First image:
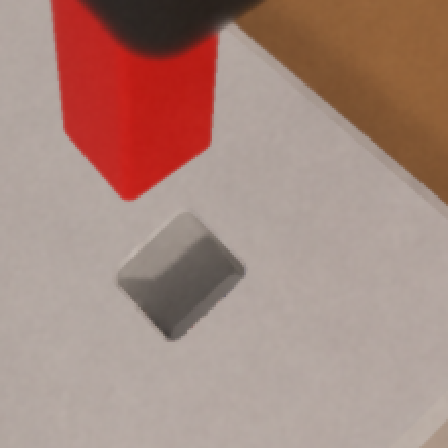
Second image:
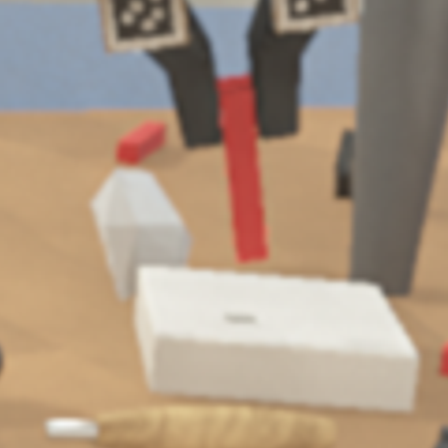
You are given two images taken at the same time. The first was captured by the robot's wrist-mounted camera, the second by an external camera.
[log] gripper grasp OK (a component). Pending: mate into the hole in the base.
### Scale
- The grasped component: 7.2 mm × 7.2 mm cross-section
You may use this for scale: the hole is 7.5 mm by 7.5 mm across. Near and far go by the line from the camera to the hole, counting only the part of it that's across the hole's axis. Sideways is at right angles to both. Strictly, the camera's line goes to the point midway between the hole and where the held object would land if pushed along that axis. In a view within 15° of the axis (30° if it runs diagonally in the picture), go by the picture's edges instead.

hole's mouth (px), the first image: (178, 272)
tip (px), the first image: (137, 136)
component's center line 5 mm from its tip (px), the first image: (136, 96)
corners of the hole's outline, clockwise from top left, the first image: (110, 275), (185, 205), (248, 270), (171, 344)
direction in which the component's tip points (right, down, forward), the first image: [0.01, 0.57, 0.82]
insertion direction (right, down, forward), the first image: [0.36, 0.54, 0.76]
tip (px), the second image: (251, 254)
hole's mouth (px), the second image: (242, 319)
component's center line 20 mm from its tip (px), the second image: (243, 173)
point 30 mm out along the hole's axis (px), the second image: (256, 187)
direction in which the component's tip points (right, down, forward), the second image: [0.08, 0.78, 0.62]
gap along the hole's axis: 16 mm
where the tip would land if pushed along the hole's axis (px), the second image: (244, 323)
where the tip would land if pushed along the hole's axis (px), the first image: (214, 236)
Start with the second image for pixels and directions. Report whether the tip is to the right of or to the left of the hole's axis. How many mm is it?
1 mm right
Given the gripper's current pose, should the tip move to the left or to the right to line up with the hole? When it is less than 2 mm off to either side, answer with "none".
none
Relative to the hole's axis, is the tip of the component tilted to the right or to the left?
right
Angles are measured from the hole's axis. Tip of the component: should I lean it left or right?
Left.
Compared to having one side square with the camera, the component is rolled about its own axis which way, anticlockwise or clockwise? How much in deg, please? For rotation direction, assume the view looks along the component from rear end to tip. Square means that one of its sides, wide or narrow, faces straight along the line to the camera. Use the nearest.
Can't tell exactly from this view: probably between 25° clockwise and 29° anticlockwise. I'd look again from closer, or from another side.
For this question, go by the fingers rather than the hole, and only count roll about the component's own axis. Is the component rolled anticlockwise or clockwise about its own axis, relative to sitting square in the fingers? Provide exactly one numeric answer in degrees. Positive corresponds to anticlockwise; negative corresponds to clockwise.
0
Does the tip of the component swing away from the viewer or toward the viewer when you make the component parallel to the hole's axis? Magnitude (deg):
17° toward
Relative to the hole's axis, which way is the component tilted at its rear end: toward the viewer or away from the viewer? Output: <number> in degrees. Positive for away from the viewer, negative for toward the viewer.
-17
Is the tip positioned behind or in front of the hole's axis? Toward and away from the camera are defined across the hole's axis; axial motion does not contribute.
in front
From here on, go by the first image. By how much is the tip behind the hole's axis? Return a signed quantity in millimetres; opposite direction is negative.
0
